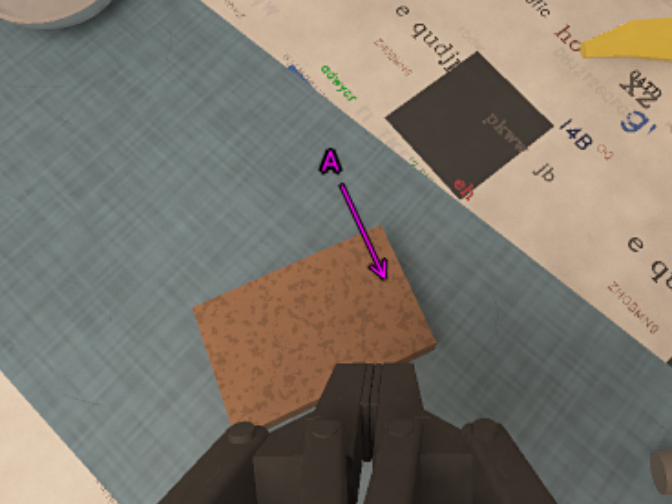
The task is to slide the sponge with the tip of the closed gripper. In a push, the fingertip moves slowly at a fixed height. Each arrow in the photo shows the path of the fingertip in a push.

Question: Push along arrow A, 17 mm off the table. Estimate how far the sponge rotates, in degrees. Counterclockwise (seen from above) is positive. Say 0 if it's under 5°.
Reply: -29
